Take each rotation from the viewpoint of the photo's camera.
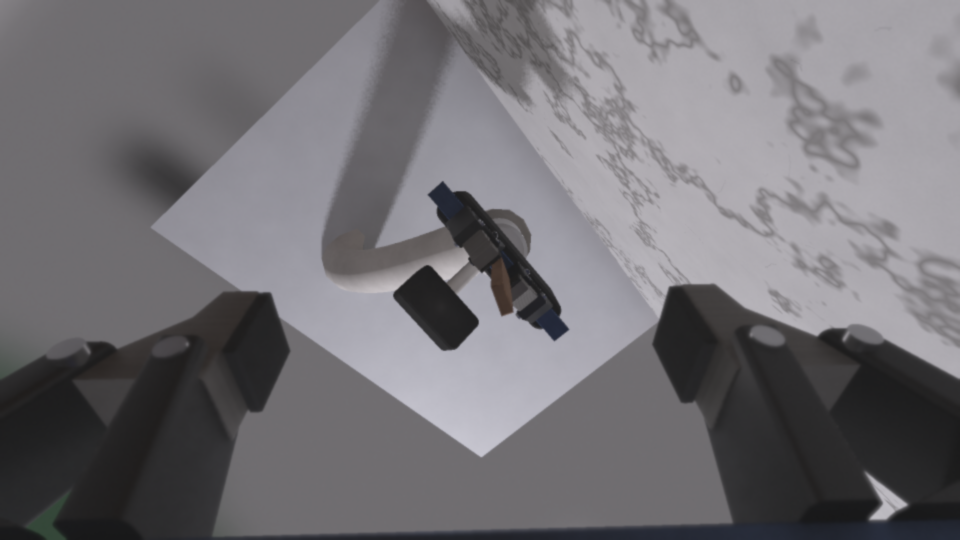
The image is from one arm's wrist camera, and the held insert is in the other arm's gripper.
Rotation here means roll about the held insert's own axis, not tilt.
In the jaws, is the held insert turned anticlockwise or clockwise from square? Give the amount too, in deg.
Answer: clockwise, 21 degrees
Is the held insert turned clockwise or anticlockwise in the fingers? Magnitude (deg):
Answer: clockwise, 21 degrees
